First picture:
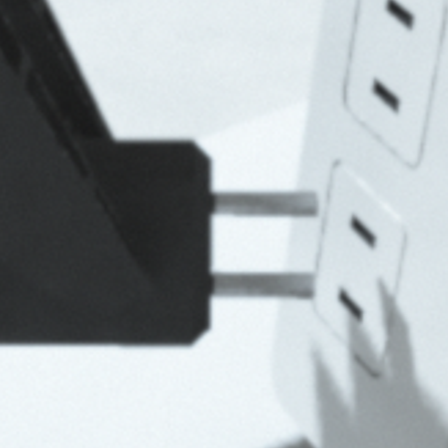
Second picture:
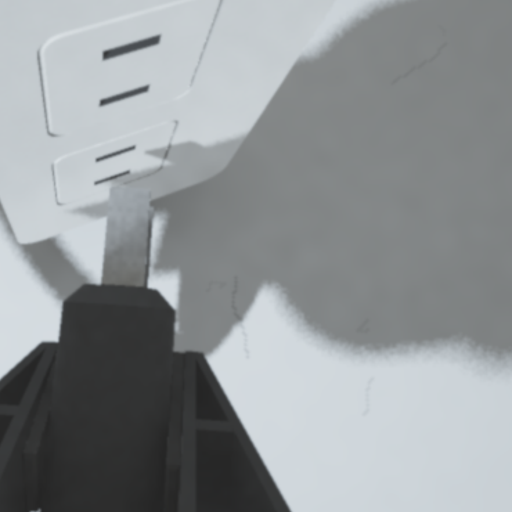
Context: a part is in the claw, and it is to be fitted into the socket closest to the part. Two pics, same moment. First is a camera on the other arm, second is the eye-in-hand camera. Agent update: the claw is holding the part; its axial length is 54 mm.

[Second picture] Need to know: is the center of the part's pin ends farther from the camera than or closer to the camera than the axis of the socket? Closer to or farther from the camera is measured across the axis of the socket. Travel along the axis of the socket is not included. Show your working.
The second picture: leading end at x=133, y=196, socket at x=113, y=166
The first picture: leading end at x=316, y=245, socket at x=356, y=269
Let g be the gap along the axis, d the offset away from the second picture's camera, and s the offset to the right in the second picture
s ≈ 1.1 mm
In the second picture it looks 5.9 mm out along the axis: 0.96 g + 0.29 d = 5.9
In the first picture it looks -4.4 mm across the axis (down is positive): 0.9 d + 0.43 s = -4.4
Solving: g = 7.8 mm, d = -5.4 mm
So: closer
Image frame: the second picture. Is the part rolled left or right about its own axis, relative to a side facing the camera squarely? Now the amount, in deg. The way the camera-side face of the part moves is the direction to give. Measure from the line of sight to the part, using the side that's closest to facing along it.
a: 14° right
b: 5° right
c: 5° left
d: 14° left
c
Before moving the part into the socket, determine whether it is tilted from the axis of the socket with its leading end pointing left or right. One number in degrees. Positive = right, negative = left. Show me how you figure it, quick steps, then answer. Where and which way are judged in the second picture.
Leading end at x=133, y=196
30 mm back along its center line: x=117, y=391
If it were straight, that would be at x=206, y=376
The difference has a component of 88.7 px left
At about 6.7 px/mm, that's 88.7 / 6.7 = 13.2 mm
Its tail end leans asin(13.2 / 30) = 26° that way, so its leading end points right
So: 26
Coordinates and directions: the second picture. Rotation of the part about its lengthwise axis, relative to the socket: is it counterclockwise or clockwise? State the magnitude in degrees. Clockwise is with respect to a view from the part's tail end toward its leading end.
9° counterclockwise
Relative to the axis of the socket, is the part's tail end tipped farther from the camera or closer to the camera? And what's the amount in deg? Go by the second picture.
1° farther
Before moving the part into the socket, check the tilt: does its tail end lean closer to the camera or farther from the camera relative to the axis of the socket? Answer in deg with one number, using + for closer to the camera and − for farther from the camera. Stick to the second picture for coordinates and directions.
-1
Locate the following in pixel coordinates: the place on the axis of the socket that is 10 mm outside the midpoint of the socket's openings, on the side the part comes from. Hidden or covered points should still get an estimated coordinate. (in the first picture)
x=297, y=279
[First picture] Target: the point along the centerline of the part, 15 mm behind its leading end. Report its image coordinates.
x=212, y=244
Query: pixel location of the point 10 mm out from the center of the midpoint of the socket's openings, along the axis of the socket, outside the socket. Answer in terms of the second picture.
x=134, y=218
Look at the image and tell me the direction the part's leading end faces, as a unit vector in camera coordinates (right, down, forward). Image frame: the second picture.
[0.07, -0.96, 0.29]
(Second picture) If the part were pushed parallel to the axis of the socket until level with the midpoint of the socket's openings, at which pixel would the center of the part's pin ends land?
x=116, y=155
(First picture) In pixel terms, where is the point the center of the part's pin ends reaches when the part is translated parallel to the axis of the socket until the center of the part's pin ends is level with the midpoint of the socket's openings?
x=362, y=237
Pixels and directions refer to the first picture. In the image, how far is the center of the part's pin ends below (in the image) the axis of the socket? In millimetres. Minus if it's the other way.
-4.4
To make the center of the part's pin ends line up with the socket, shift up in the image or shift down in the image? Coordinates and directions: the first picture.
down
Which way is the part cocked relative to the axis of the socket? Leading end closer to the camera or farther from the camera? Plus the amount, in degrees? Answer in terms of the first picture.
24° closer
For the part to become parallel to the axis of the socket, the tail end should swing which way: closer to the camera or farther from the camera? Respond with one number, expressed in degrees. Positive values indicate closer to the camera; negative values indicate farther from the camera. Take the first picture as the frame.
24
